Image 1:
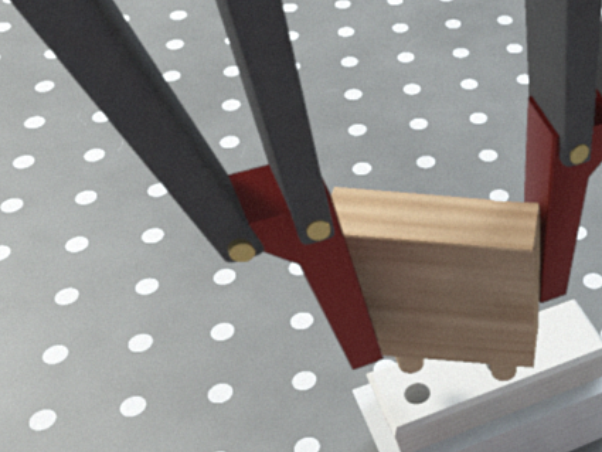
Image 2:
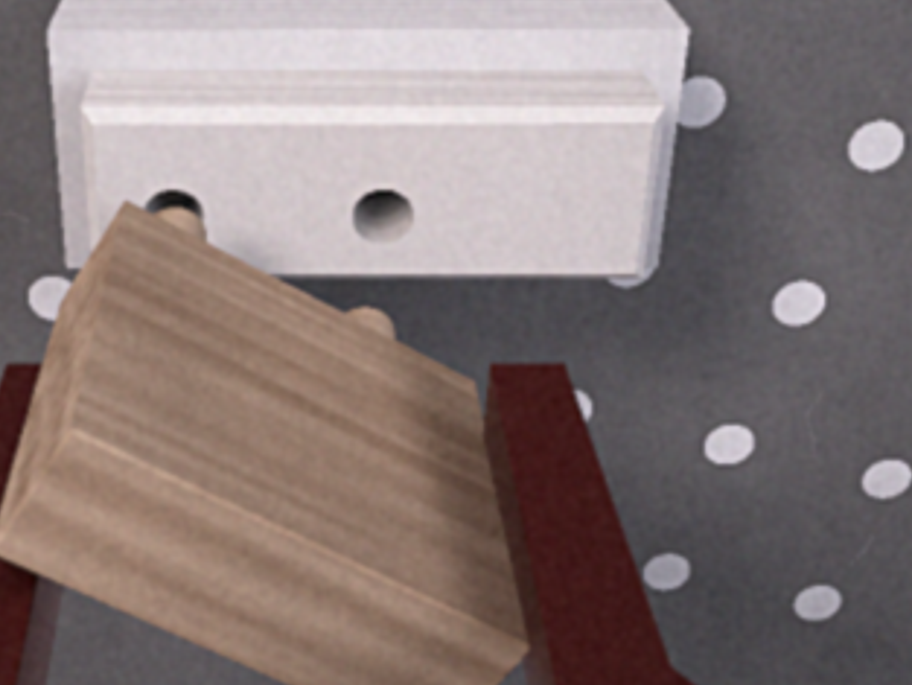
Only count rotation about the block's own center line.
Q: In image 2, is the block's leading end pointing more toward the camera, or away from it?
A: away
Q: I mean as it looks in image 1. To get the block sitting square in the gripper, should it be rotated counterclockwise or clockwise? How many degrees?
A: counterclockwise, 31.4°
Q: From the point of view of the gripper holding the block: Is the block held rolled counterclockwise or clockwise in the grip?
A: clockwise
